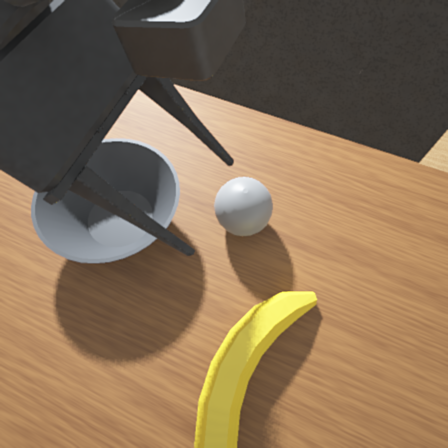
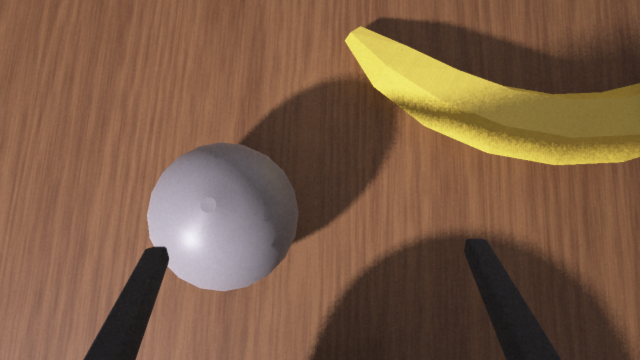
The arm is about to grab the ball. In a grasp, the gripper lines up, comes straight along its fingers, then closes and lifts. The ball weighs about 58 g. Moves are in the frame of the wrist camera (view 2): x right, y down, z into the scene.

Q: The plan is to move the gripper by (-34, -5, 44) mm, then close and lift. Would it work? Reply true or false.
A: true

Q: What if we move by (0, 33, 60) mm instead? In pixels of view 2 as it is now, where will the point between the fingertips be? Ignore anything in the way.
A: (317, 307)

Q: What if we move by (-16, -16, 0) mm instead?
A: (261, 191)

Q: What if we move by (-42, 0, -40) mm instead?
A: (98, 281)

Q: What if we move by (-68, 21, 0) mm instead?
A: (73, 323)
